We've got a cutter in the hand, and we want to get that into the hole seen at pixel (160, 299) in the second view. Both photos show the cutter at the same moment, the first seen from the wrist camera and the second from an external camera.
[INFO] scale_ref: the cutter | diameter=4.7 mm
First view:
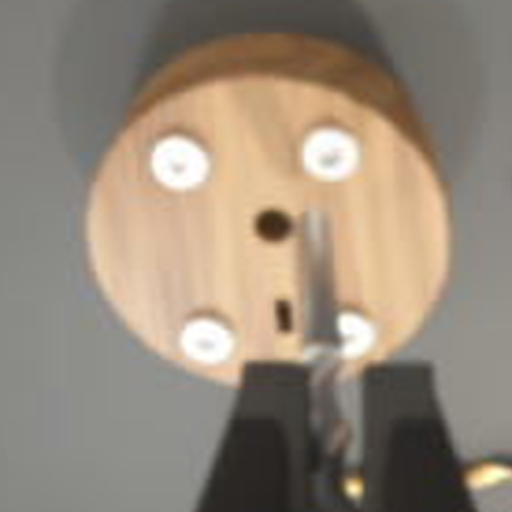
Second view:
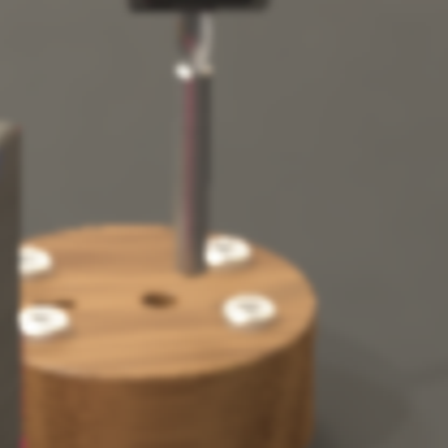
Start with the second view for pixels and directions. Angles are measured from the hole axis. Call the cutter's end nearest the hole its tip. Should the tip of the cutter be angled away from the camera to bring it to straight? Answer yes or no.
no
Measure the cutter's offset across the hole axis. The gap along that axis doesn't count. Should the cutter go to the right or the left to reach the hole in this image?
The left
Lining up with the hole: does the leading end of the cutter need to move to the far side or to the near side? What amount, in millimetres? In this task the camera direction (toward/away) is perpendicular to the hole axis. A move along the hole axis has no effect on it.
5 mm to the far side
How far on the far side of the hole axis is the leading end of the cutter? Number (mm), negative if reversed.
-5
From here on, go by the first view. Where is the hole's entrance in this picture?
(273, 226)
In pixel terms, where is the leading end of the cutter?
(311, 224)
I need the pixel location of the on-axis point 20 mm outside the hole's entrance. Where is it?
(262, 307)
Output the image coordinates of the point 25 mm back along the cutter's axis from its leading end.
(320, 337)
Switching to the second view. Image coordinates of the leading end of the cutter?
(191, 271)
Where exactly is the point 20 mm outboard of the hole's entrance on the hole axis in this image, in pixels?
(160, 162)
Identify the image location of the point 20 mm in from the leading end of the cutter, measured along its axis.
(192, 136)
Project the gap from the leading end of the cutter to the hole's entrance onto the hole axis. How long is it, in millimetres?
6 mm
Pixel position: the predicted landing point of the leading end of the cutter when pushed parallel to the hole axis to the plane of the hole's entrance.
(191, 315)
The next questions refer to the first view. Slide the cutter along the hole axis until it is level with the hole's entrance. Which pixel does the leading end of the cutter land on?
(313, 201)
